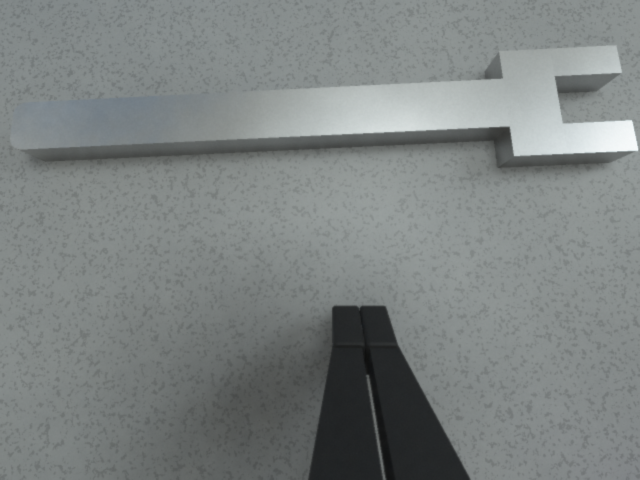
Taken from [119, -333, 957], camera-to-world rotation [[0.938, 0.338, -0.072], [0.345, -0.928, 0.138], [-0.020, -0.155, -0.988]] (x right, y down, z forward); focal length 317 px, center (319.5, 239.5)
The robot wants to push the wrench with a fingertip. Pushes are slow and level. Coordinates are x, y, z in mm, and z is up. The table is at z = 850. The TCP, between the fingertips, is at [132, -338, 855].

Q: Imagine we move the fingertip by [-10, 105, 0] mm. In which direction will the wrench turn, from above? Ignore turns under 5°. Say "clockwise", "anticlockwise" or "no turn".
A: anticlockwise

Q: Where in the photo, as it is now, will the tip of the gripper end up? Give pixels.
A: [429, 28]

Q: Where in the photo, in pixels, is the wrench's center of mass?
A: [342, 118]

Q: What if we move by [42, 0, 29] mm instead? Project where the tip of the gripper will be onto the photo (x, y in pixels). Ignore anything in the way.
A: [561, 403]
